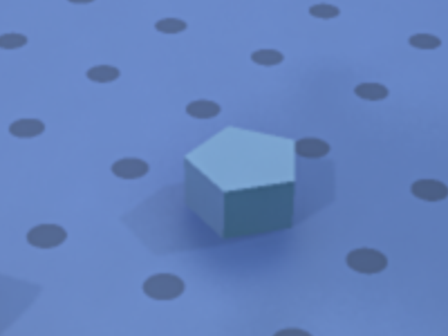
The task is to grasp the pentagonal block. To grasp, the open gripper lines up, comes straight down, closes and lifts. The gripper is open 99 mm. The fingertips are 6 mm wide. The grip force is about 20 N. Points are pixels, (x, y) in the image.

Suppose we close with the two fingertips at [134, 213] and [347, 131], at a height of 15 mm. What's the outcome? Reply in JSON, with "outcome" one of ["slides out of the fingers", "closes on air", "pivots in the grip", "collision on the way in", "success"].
{"outcome": "success"}
